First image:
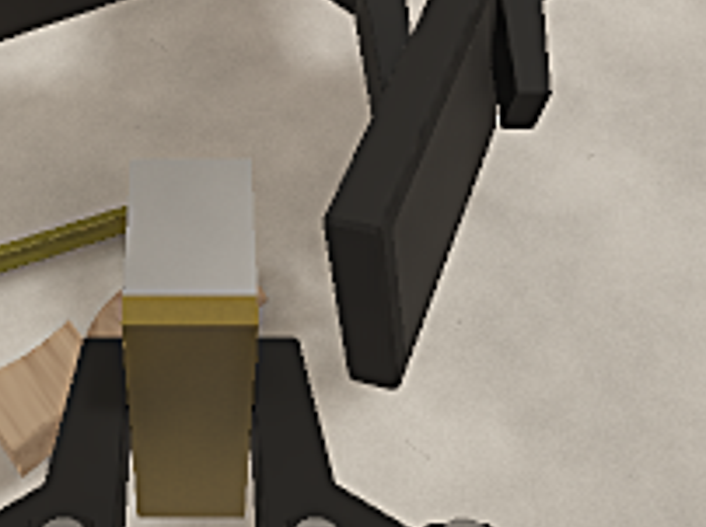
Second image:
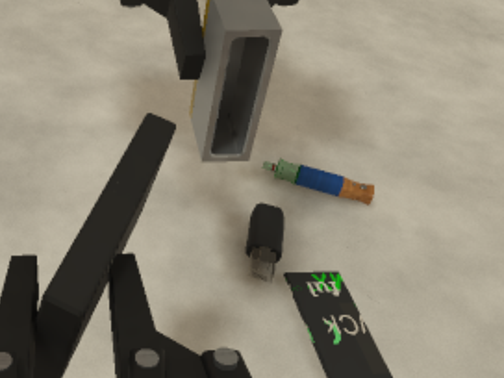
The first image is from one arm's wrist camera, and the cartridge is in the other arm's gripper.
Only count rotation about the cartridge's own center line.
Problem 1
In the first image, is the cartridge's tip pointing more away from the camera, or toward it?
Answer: toward
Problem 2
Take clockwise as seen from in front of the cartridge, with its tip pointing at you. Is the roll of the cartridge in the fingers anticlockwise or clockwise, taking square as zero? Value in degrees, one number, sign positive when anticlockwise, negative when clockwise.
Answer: 12
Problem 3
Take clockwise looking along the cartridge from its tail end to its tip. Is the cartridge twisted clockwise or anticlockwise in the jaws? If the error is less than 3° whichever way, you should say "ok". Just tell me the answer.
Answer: clockwise
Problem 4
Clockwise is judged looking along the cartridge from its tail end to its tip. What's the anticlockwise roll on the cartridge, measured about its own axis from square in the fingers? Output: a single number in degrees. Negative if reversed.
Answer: -12
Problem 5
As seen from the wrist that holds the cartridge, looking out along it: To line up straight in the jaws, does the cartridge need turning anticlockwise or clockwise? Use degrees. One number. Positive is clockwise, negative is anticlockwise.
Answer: -12
